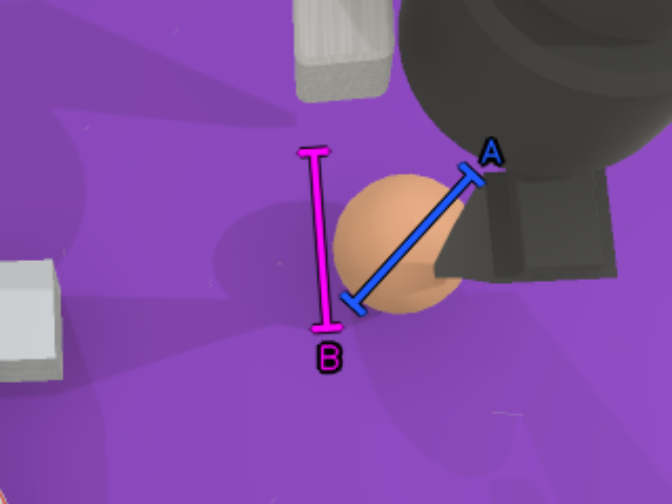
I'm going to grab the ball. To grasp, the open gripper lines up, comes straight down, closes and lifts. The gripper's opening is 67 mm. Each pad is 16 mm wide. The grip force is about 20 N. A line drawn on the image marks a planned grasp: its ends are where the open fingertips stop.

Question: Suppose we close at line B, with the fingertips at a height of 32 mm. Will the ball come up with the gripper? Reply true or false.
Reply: false
